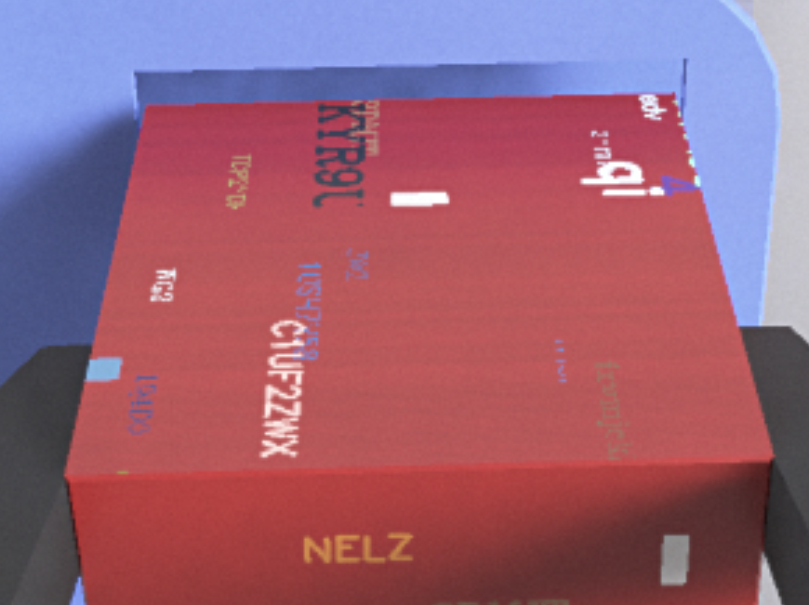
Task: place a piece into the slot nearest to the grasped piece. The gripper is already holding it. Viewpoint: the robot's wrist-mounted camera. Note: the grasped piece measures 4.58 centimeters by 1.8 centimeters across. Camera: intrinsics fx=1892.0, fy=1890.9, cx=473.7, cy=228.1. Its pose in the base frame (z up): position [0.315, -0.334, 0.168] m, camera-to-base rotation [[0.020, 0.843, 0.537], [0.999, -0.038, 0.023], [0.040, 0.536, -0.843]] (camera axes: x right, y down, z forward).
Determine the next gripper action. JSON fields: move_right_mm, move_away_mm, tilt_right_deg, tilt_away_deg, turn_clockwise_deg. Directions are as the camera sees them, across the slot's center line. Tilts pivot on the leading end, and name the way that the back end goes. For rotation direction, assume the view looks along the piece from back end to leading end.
{"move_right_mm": -0.1, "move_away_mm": -0.9, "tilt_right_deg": 0, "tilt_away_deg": 0, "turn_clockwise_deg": 0}

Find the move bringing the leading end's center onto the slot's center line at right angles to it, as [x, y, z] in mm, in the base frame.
[-0.9, -0.1, 0.0]

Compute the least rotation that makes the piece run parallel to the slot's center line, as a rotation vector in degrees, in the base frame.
[0, 0, 0]

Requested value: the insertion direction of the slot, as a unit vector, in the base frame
[0.00, 0.00, -1.00]

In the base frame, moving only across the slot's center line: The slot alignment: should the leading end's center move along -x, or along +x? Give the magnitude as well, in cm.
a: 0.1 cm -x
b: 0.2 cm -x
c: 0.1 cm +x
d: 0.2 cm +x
a
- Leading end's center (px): x=414, y=186
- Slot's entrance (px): x=412, y=167
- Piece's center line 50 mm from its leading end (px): x=423, y=571
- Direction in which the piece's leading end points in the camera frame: [-0.04, -0.54, 0.84]
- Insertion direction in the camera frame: [-0.04, -0.54, 0.84]
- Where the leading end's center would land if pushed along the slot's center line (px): x=413, y=175
